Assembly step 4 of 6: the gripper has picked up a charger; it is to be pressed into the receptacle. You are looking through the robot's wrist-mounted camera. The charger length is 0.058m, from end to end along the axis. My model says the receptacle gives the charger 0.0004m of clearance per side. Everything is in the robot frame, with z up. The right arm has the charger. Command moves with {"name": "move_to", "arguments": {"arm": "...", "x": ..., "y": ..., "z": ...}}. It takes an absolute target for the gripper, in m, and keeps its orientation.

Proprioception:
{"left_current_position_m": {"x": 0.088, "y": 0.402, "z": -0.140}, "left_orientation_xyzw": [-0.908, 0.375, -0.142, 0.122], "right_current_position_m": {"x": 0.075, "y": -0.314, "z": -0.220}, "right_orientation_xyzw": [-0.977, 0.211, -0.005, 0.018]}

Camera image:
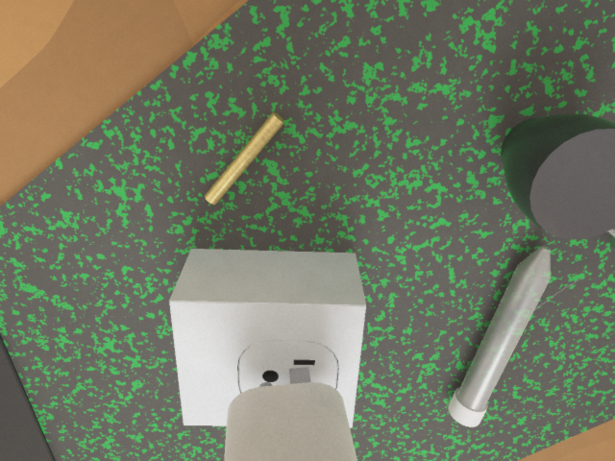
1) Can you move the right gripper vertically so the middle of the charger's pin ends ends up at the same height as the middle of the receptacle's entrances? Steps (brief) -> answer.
Now at {"x": 0.075, "y": -0.314, "z": -0.220}
Move by {"x": 0.000, "y": 0.000, "z": -0.003}
x: 0.075 + 0.000 = 0.075
y: -0.314 + 0.000 = -0.314
z: -0.220 - 0.003 = -0.223
Answer: {"name": "move_to", "arguments": {"arm": "right", "x": 0.075, "y": -0.314, "z": -0.223}}
